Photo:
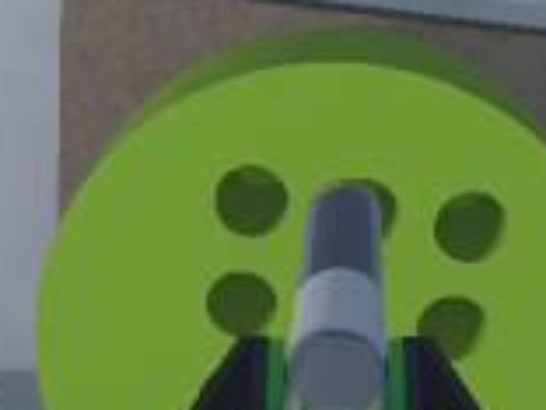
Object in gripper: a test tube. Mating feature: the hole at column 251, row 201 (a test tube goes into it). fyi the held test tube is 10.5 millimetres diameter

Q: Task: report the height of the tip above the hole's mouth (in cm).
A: 1.95
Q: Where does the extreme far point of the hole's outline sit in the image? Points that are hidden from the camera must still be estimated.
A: (248, 237)
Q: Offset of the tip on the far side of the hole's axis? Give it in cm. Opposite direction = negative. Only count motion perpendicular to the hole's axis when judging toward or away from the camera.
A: -0.62
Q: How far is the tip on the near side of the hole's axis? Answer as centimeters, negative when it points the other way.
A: +0.62
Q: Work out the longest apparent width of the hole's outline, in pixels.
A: 75
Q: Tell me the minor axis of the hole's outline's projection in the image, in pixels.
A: 71
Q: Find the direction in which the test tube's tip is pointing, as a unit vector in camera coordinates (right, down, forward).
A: [0.04, -0.52, 0.85]
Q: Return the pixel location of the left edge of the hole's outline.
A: (214, 197)
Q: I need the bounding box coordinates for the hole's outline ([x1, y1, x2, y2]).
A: [214, 165, 288, 237]
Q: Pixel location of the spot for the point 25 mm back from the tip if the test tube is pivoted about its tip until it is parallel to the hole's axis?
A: (344, 275)
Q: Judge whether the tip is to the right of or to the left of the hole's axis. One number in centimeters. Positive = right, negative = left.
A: +1.39
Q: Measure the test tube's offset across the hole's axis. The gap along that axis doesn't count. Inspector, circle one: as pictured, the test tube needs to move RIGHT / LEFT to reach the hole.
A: Left
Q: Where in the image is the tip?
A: (343, 212)
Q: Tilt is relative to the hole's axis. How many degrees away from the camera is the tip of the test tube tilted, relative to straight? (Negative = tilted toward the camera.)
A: -3.4°
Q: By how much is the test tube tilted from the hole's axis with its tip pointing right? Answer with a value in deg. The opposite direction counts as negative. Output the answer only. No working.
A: +0.6
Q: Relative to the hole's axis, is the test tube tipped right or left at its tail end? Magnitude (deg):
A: 0.6 degrees left
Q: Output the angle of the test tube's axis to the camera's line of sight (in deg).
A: 21.0
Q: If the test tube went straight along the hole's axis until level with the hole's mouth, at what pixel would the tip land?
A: (343, 173)
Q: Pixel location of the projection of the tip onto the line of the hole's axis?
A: (242, 242)
